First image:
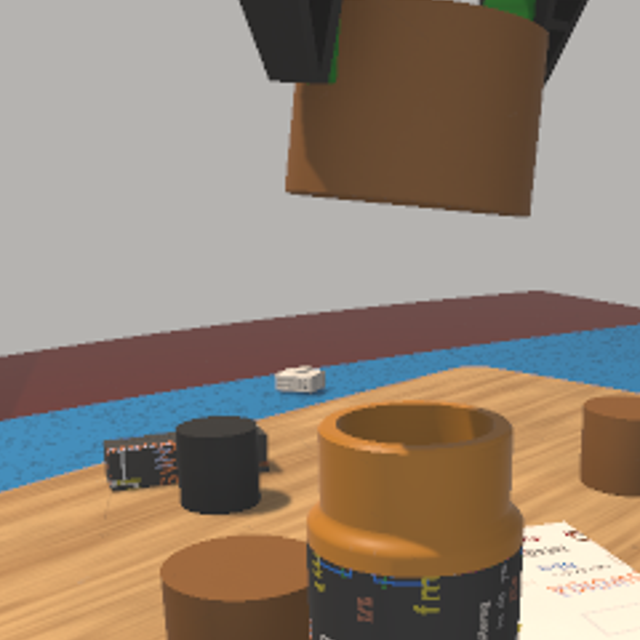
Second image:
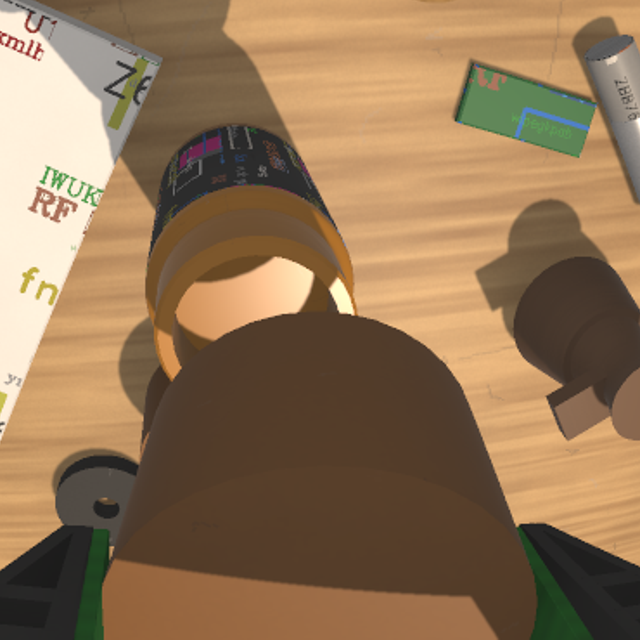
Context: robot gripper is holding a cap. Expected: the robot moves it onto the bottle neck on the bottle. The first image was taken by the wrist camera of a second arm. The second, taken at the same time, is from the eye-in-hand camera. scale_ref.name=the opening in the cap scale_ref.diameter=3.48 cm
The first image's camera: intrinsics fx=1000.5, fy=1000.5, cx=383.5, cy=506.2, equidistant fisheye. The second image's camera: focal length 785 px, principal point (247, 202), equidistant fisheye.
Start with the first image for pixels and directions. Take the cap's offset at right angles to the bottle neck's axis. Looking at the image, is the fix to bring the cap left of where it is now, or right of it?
The fix is to bring it right.
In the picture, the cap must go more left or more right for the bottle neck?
More right
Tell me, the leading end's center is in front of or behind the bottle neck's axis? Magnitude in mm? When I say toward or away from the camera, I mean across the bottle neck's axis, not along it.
4.2 mm in front
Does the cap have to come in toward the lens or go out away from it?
out
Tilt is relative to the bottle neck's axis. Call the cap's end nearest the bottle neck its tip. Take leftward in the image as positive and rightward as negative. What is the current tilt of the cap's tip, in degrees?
5.7°
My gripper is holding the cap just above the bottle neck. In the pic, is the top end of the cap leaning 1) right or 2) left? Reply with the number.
1
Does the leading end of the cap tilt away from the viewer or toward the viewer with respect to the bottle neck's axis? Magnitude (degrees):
3.6 degrees toward
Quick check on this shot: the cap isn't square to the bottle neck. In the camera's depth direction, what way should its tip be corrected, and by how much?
Away from the camera, 3.6°
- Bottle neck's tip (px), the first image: (415, 422)
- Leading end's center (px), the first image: (407, 204)
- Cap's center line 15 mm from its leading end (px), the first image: (416, 111)
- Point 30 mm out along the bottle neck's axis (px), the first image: (416, 245)
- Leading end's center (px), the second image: (313, 459)
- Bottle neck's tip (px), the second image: (257, 334)
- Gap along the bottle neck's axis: 37.1 mm
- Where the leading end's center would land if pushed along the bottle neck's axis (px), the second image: (282, 323)
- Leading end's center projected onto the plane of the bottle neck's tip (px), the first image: (407, 429)
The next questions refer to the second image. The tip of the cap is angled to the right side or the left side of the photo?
It is angled to the right side.
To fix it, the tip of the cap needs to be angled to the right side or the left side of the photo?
It needs to be angled to the left side.
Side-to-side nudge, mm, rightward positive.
-4.3 mm
